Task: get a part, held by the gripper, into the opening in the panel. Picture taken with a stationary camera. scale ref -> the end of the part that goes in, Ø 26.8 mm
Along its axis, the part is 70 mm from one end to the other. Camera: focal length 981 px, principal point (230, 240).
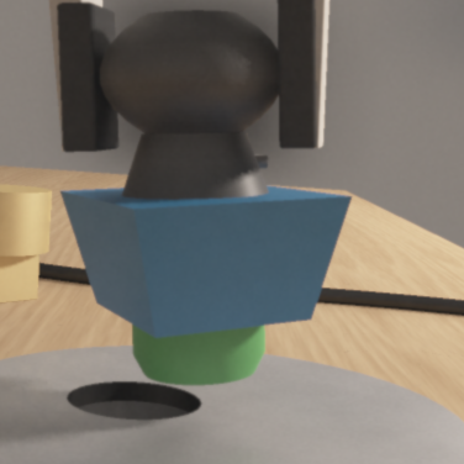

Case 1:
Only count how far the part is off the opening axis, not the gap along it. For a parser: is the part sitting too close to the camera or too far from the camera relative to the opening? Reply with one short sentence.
It is too close to the camera.
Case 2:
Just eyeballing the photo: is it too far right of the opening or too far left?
It's too far right.
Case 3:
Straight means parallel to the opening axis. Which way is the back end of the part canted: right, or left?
It's canted left.
